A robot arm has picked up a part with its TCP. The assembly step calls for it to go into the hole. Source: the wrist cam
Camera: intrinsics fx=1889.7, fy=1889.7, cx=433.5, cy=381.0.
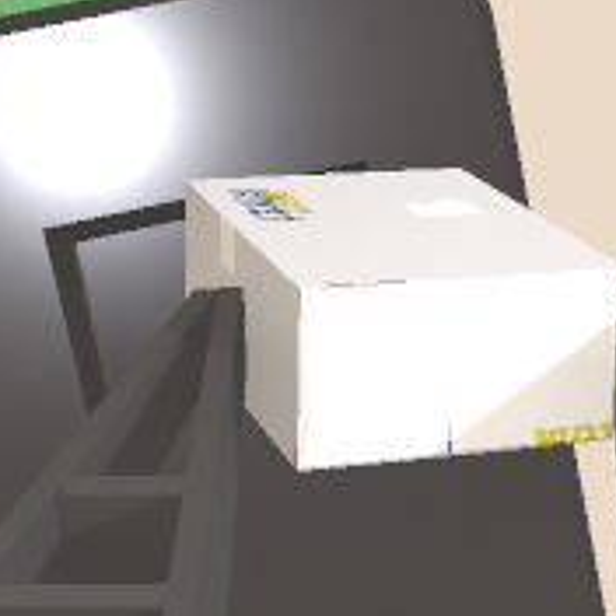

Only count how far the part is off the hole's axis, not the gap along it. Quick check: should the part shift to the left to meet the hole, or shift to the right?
It should shift to the left.
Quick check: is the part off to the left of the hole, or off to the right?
It's off to the right.
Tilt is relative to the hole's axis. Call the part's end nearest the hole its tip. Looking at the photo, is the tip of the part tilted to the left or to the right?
To the left.
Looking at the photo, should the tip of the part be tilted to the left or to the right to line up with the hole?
To the right.
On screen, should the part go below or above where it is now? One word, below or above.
below
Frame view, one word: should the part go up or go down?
down
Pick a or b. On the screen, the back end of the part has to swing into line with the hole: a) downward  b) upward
b
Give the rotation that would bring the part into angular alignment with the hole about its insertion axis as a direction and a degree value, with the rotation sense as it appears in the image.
anticlockwise 12 deg
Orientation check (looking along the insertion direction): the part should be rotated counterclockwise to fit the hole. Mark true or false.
True
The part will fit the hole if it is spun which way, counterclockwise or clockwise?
counterclockwise
